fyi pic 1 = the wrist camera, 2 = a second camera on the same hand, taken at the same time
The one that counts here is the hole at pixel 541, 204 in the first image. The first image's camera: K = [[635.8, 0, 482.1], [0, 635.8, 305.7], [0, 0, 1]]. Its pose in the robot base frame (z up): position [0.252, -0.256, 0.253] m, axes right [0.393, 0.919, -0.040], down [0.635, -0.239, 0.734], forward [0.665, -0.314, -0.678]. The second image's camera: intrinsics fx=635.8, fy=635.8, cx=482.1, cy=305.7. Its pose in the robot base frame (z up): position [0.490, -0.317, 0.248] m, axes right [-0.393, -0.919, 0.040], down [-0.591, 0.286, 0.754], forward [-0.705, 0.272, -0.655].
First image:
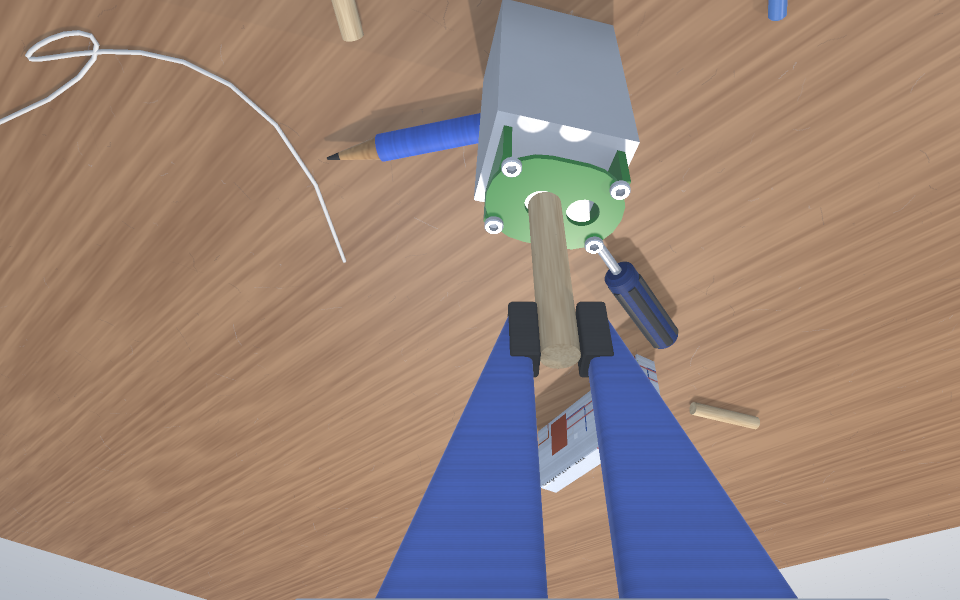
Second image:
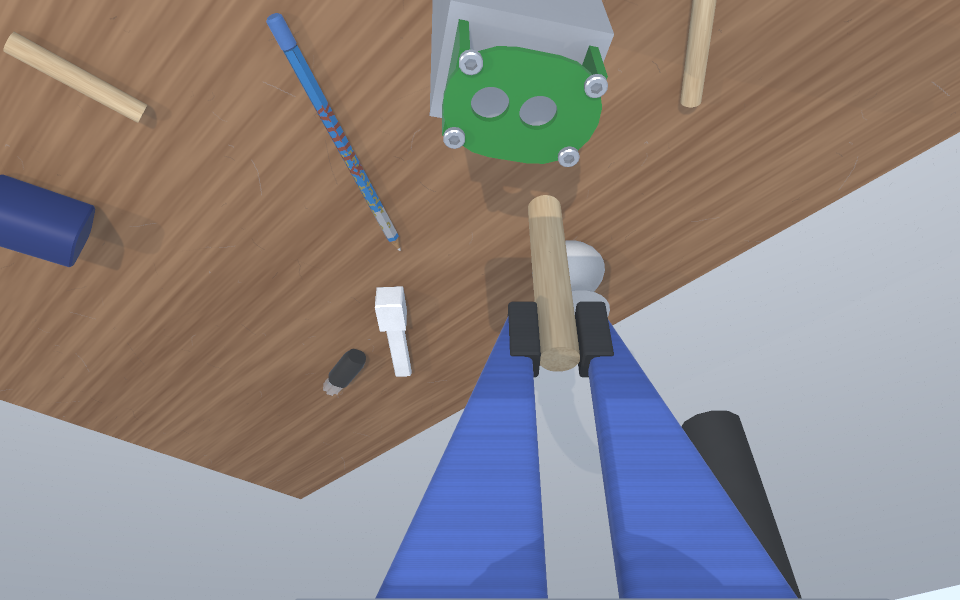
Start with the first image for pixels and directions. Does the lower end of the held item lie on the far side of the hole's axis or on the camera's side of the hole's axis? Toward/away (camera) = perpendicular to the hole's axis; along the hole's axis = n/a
camera's side
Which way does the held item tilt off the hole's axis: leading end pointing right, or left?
left
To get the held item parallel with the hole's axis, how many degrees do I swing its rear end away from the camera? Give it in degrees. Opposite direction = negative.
-1.1
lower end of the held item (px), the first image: (544, 205)
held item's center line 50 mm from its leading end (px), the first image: (557, 335)
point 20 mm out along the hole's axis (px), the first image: (542, 243)
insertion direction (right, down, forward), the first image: [0.04, -0.73, 0.68]
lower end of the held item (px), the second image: (544, 208)
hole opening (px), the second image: (538, 113)
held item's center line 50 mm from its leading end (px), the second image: (557, 338)
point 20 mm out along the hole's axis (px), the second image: (545, 152)
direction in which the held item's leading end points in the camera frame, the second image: [0.00, -0.74, 0.67]
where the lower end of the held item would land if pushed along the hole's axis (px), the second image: (536, 161)
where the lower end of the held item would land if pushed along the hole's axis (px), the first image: (542, 160)
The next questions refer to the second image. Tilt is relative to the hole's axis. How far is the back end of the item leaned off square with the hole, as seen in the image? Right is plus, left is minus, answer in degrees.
-2.1°
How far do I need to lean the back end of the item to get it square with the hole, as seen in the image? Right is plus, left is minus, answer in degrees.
2.1°
